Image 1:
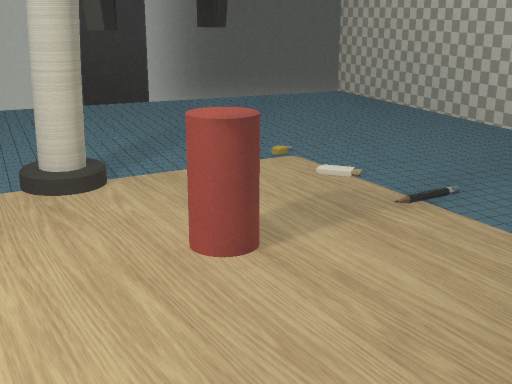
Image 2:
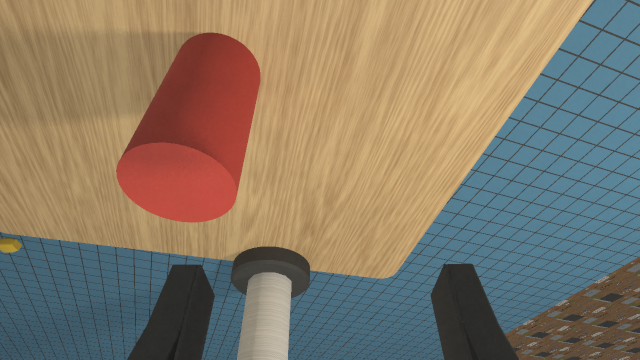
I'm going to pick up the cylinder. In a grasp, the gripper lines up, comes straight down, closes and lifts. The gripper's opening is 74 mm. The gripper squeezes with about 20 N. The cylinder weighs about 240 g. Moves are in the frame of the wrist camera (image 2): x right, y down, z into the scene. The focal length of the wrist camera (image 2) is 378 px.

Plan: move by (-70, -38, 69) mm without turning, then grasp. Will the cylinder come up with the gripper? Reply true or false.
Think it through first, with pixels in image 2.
Open fingertips: (111, 170) and (257, 169)
Their height above the table: 96 mm
Way in: clear.
The fingers overlap it by 11 mm from their tips.
Width at the pads: 56 mm
Once gripped, the pads press on it head-on.
Weight: about 240 g
Center of mass: (202, 120), 1 mm horizontally from the middle of where it's gripped
The pads can hold that.
Answer: true

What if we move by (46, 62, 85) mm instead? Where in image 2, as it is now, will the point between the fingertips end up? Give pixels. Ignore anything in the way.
(404, 351)

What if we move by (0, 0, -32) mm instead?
(323, 315)

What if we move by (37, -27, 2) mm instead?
(434, 197)

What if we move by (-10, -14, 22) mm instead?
(296, 227)

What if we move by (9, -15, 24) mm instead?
(346, 224)

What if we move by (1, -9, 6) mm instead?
(324, 249)

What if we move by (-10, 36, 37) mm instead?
(298, 341)

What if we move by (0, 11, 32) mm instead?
(321, 287)
